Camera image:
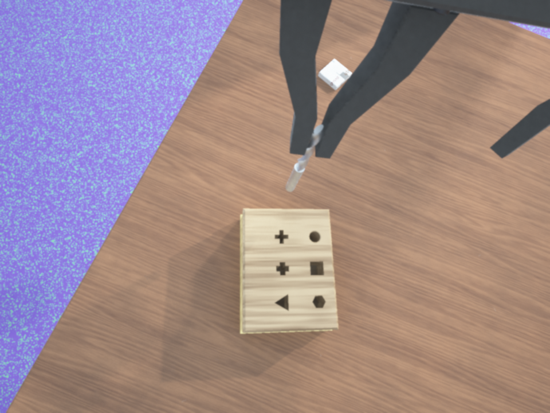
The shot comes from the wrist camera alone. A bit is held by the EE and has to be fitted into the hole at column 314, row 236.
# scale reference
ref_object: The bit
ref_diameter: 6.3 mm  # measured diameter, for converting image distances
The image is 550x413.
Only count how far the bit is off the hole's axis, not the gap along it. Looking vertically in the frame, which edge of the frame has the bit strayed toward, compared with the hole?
The top edge

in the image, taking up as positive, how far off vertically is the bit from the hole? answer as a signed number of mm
+29.1 mm

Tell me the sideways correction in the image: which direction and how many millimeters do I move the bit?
Right, 22.2 mm
